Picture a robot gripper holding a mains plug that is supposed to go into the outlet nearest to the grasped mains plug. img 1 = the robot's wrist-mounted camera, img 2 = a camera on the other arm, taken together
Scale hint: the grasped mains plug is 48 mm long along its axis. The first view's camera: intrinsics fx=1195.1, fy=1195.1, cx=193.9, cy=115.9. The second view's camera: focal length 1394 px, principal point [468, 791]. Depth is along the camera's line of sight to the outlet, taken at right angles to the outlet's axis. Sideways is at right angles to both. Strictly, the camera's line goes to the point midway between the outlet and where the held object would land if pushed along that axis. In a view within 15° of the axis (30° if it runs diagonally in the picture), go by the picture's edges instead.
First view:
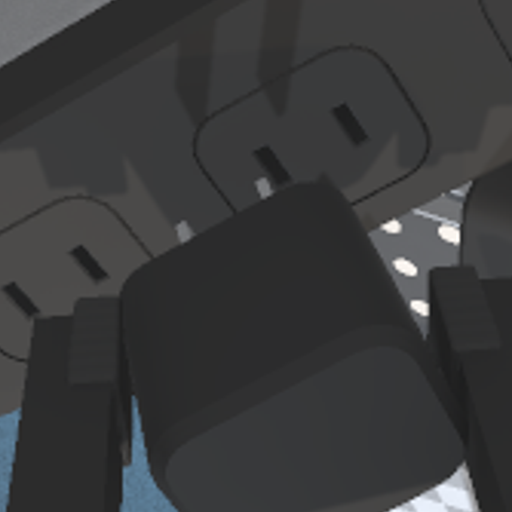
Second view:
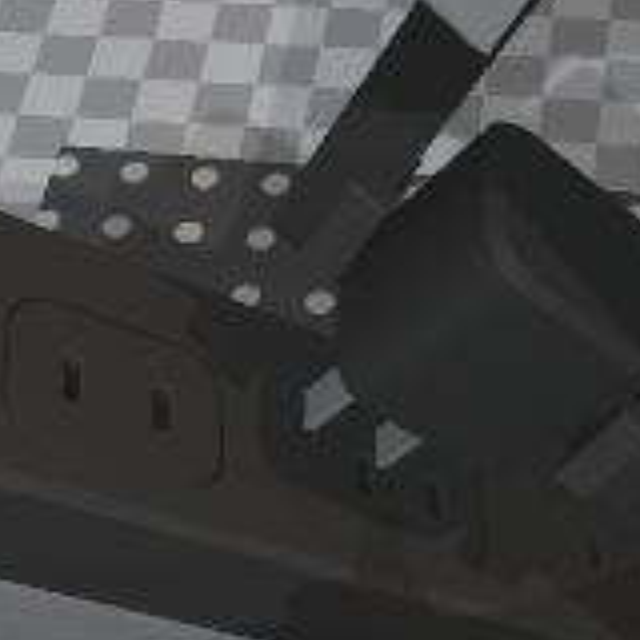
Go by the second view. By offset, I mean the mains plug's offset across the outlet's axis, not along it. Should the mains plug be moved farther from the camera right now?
Yes
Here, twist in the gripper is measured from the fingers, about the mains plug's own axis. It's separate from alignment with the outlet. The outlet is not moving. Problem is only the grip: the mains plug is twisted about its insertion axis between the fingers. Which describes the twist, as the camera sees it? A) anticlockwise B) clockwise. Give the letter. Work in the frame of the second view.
A
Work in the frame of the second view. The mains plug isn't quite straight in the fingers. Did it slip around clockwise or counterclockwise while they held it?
It slipped around counterclockwise, 22 degrees.
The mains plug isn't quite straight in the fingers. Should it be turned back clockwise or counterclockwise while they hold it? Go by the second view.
It should be turned back clockwise, 22 degrees.
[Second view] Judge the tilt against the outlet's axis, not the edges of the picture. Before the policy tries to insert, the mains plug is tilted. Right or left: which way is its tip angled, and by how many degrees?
Left, 9 degrees
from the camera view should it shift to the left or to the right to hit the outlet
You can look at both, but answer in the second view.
to the right
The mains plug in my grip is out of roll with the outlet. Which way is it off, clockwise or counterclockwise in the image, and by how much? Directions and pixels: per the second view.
Clockwise, by 5°.
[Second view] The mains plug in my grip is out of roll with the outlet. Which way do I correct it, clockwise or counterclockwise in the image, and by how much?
Counterclockwise, by 5°.
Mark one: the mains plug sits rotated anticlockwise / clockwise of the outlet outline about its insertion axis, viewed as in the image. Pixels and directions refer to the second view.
clockwise
